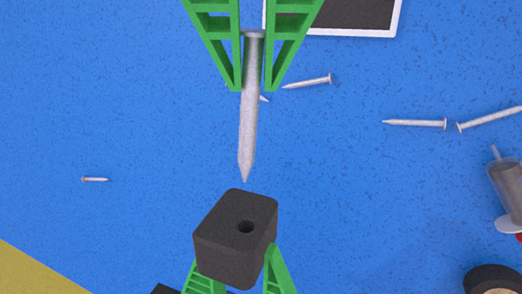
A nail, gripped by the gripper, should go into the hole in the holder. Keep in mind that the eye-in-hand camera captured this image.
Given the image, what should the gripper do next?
Swing the nail's rear end 4 degrees to the left and 3 degrees nearer to the camera, pivoting on its tip. Move the nail 6.8 mm further from the camera. Then push it straight in.
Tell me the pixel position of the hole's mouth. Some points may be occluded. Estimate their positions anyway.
(246, 224)
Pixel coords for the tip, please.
(244, 181)
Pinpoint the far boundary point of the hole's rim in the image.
(245, 218)
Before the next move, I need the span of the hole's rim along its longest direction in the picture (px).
18
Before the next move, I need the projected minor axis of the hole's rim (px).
13
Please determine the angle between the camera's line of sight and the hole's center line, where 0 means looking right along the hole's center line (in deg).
45
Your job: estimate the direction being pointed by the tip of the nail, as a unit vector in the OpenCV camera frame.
[-0.08, 0.89, 0.46]
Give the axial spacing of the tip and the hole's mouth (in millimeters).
27.1
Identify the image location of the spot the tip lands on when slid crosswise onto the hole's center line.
(244, 170)
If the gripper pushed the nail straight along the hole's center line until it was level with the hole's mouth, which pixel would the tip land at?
(245, 237)
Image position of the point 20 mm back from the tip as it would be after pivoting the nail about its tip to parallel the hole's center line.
(243, 129)
